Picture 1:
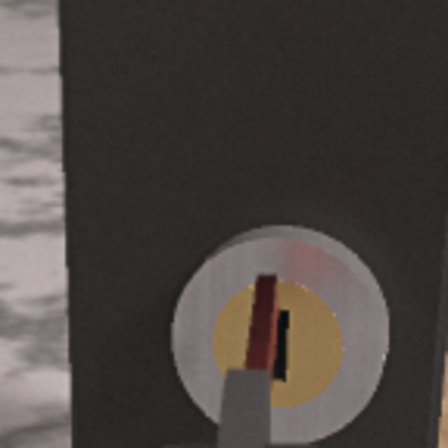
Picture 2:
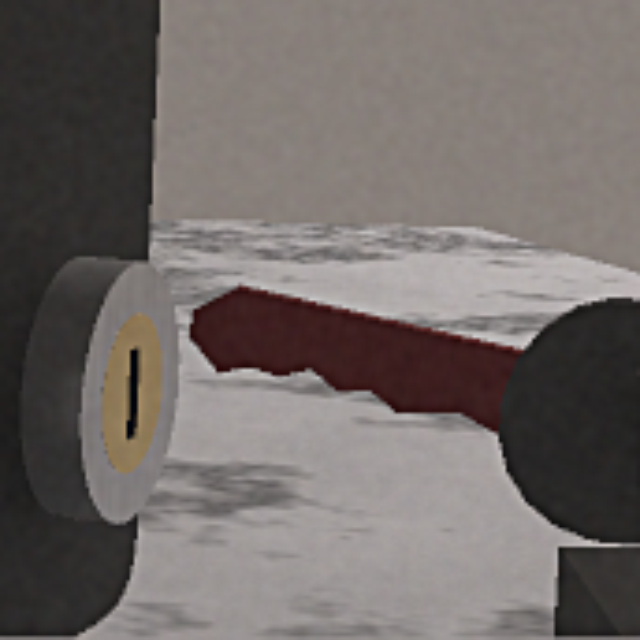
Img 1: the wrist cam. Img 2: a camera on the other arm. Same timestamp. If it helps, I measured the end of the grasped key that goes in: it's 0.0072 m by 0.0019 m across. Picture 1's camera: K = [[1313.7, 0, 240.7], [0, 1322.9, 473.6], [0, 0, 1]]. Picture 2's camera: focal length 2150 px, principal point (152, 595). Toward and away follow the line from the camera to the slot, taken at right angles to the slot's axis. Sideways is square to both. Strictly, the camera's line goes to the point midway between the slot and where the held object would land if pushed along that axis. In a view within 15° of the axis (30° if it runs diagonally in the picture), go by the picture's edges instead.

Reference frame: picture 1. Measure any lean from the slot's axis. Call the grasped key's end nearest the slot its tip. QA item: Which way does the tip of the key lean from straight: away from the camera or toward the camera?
The tip leans 5.1° toward the camera.
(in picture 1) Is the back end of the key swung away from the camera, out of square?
Yes
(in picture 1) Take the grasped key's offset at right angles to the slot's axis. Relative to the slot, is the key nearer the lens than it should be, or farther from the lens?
Nearer
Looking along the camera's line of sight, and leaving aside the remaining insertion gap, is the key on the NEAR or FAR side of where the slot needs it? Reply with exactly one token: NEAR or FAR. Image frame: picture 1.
NEAR
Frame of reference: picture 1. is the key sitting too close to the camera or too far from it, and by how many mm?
too close to the camera, 5.7 mm
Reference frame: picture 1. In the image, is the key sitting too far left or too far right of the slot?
Left
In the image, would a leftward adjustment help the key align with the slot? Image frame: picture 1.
No
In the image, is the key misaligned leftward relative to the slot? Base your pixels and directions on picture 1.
Yes
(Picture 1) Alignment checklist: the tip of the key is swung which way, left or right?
left
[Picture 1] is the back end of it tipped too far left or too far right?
right
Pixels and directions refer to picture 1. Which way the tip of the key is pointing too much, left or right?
It points too much to the left.
